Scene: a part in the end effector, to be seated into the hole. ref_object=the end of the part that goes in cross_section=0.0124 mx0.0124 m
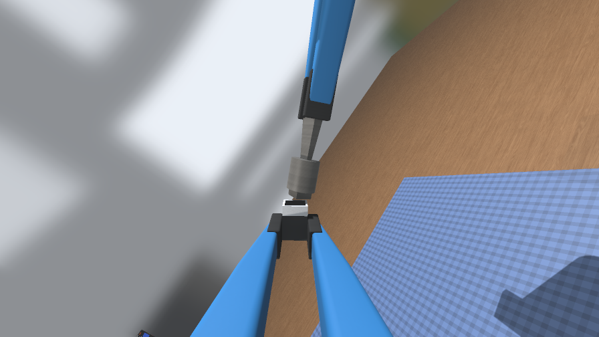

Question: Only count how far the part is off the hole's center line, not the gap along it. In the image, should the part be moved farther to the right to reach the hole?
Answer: No
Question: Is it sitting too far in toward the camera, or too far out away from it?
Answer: Too far out away from it
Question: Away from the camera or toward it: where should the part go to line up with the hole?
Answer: Toward it
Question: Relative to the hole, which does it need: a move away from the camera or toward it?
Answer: toward
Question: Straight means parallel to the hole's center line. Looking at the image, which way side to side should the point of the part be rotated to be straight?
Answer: Right
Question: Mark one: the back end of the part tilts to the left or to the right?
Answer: right
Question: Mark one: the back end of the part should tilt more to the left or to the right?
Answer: left
